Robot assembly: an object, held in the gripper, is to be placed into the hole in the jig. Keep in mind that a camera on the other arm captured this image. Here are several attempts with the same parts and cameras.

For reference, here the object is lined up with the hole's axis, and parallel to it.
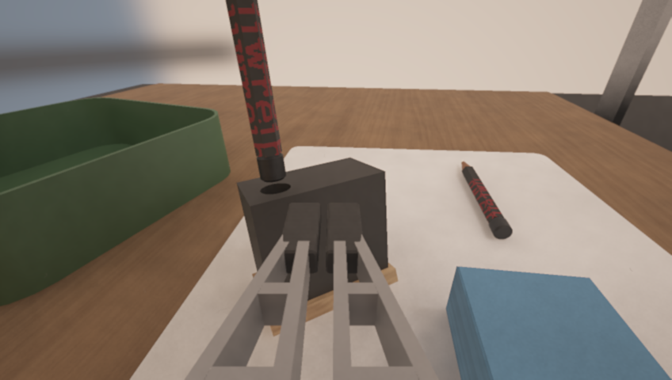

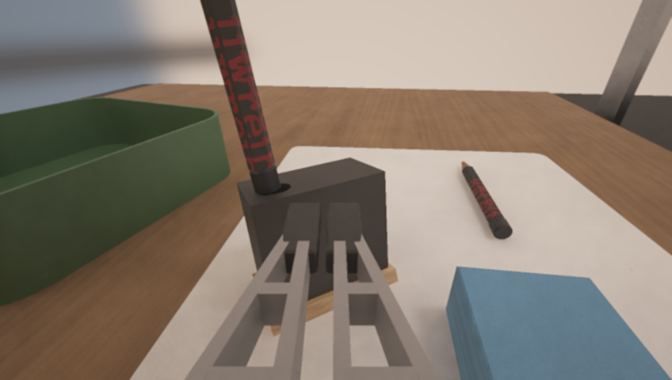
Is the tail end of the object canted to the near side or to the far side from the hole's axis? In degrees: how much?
Near side, 3°
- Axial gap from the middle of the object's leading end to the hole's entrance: 0.5 mm

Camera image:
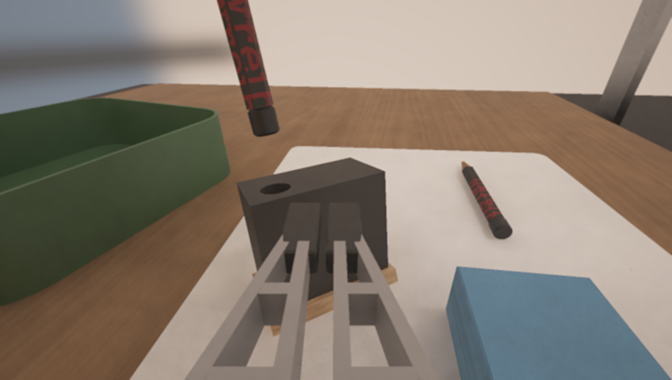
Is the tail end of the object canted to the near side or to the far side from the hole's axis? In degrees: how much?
Far side, 2°
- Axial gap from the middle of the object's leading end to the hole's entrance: 21.3 mm

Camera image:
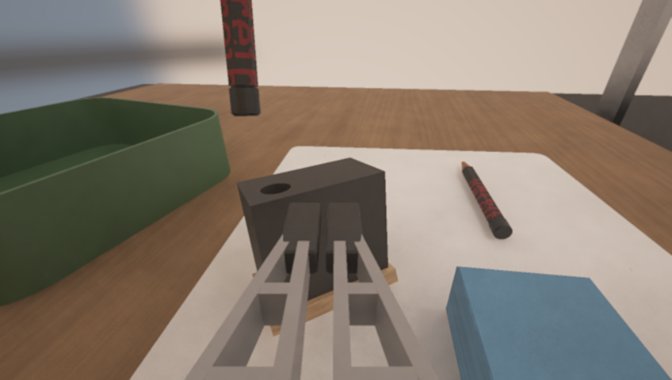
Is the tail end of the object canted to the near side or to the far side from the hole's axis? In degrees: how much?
Far side, 6°
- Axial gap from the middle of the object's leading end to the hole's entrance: 29.2 mm

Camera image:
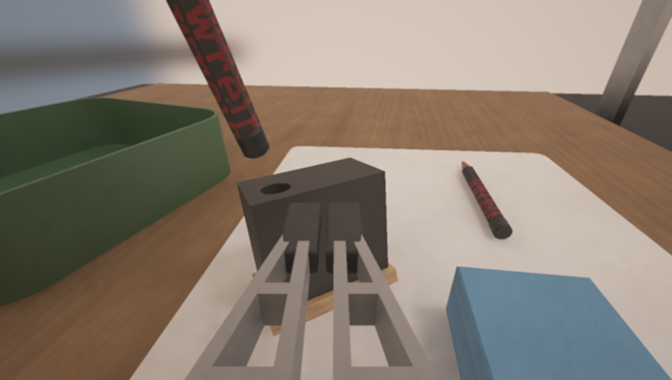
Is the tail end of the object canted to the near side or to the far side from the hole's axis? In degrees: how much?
Near side, 20°
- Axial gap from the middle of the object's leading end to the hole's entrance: 16.0 mm

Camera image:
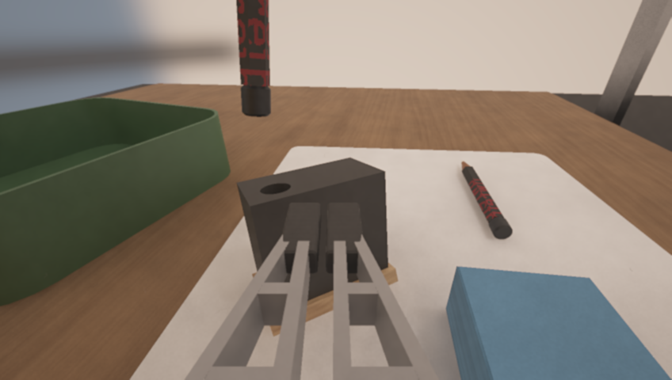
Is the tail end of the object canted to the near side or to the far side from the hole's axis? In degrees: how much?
Near side, 3°
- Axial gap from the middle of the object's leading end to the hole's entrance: 29.1 mm
